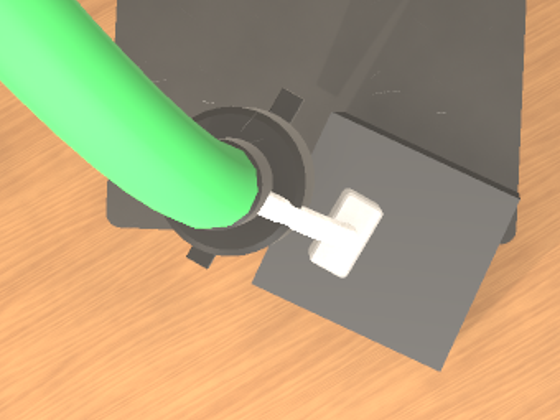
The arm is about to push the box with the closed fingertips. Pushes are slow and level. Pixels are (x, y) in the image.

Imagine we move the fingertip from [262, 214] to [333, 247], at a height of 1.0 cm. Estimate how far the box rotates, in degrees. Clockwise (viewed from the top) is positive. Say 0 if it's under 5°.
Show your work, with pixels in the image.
In the image, it goes mostly right.
The center of mass is at [390, 236]. Projected to the push's height, it's at [394, 233].
The push's line passes below the center of mass.
Pushing right, below the center of mass, turns it counterclockwise.
Answer: -8
